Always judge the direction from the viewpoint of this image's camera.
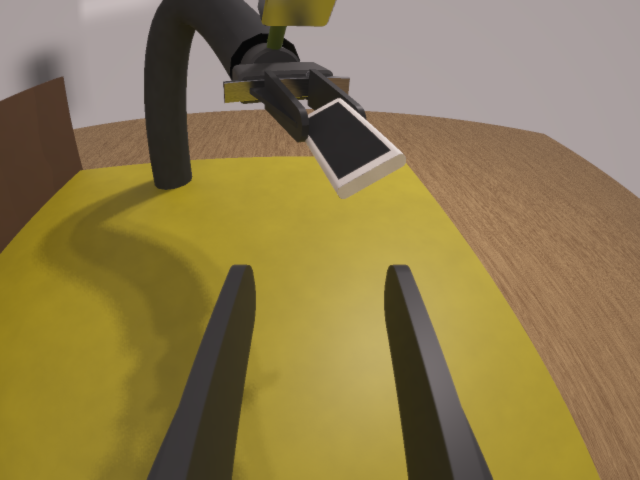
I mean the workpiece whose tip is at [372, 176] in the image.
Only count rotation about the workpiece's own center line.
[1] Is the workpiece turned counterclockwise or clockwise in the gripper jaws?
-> counterclockwise

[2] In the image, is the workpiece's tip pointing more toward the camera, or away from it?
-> toward
